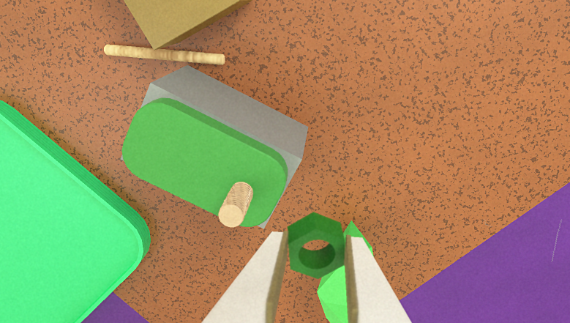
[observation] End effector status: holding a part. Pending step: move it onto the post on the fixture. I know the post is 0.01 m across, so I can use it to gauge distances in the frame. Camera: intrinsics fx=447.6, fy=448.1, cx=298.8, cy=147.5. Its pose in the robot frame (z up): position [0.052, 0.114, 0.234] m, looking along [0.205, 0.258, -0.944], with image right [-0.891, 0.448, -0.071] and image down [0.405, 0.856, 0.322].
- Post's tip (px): [230, 216]
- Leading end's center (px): [314, 236]
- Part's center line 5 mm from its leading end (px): [315, 246]
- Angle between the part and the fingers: 15°
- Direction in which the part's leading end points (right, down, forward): [-0.05, -0.45, 0.89]
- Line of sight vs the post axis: 30°
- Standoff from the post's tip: 29.9 mm
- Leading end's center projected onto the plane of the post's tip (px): [317, 194]
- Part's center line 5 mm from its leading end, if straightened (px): [313, 244]
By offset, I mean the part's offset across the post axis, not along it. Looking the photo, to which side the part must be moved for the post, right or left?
Left
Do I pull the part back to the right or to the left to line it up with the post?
left
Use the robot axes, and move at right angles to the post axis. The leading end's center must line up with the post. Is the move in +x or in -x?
+x
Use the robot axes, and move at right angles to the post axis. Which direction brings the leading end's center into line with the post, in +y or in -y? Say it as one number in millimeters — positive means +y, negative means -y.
-5.8
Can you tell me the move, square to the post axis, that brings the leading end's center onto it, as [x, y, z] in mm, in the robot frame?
[33.8, -5.8, 0.0]
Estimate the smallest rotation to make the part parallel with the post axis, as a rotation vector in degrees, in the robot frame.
[10, 3, 0]
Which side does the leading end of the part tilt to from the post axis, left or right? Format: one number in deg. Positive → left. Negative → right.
9
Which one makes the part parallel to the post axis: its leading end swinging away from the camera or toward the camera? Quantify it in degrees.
6° away
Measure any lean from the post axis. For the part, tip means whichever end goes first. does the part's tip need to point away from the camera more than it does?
yes
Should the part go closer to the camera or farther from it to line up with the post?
Farther
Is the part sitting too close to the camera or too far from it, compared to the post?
Too close
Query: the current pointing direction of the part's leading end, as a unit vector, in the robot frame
[0.05, -0.18, -0.98]
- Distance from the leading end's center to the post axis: 34.3 mm
